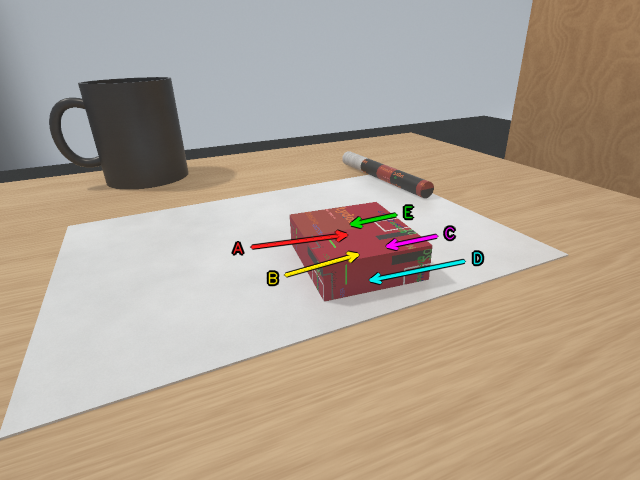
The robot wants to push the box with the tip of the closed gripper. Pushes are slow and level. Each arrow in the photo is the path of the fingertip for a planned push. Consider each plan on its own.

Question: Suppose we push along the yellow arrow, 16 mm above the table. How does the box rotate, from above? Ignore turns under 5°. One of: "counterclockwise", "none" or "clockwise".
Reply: counterclockwise

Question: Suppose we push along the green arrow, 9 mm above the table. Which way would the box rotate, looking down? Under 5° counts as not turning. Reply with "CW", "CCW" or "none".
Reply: CCW
